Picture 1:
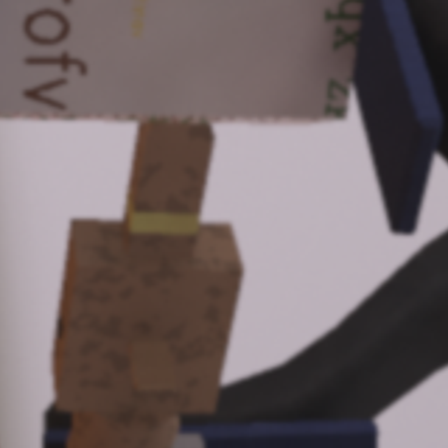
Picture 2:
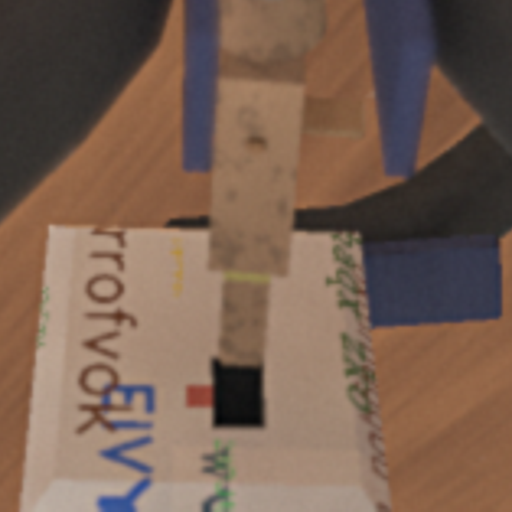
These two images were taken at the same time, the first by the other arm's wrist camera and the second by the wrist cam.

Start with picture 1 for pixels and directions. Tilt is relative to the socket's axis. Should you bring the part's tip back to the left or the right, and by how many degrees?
The left, 5°
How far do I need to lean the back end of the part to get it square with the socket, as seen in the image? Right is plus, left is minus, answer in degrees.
5°
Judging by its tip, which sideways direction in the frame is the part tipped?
Right
